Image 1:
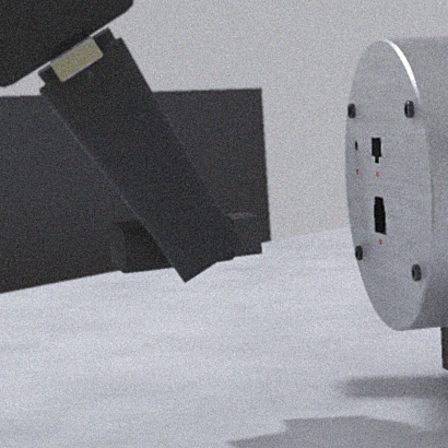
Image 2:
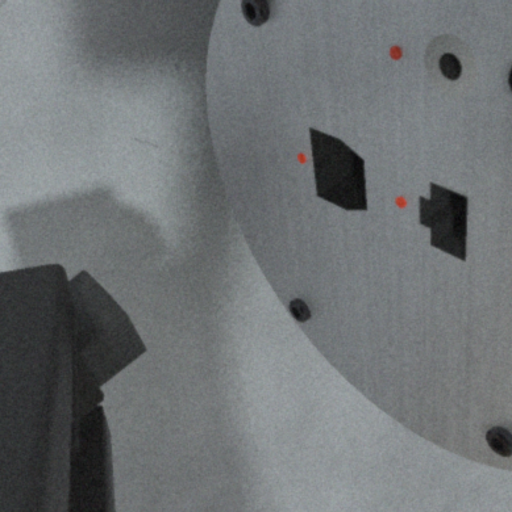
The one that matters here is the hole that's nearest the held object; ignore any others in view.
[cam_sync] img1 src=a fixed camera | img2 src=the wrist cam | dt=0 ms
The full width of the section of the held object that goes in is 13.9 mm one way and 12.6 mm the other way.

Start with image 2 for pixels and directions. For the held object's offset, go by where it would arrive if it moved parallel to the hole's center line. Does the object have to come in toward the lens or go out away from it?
in

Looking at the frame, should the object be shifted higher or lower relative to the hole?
Higher

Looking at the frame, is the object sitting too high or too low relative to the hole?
Too low

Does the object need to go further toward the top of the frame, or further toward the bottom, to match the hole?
Further toward the top

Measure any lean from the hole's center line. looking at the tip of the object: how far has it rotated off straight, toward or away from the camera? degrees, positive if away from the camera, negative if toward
-7.2°

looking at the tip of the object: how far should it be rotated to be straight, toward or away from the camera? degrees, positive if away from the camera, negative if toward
+7.2°

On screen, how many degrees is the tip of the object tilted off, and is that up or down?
6.7°, up

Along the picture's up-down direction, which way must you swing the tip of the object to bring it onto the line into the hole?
Downward
